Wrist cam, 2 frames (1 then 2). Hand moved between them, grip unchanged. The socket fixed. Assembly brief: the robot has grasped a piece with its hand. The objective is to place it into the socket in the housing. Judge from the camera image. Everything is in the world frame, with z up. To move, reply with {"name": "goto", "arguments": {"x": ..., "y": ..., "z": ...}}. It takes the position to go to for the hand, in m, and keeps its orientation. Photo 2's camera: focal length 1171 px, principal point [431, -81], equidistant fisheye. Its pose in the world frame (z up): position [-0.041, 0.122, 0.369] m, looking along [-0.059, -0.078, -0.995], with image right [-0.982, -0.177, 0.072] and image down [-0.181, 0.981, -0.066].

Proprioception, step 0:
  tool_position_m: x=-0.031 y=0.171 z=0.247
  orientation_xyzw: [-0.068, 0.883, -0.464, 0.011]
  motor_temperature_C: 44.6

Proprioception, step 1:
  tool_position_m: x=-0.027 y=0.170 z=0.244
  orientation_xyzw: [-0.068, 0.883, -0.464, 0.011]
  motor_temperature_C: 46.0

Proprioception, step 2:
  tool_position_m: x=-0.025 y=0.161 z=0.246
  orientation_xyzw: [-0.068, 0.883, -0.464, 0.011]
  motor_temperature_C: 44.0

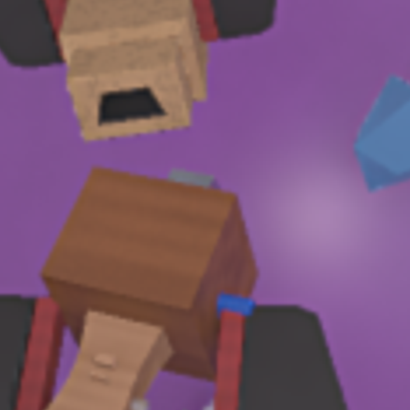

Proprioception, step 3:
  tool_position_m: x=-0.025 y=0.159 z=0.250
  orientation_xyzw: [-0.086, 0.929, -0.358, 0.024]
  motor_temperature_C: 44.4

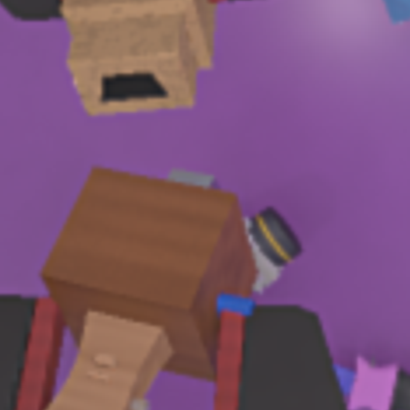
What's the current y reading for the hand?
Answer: 0.159 m
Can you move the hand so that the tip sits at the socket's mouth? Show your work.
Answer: Now at x=-0.025 y=0.159 z=0.250
Move by x=0.010 y=-0.008 z=-0.008
x: -0.025 + 0.010 = -0.015
y: 0.159 - 0.008 = 0.151
z: 0.250 - 0.008 = 0.242
So: {"name": "goto", "arguments": {"x": -0.015, "y": 0.151, "z": 0.242}}
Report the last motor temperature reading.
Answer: 44.4 C
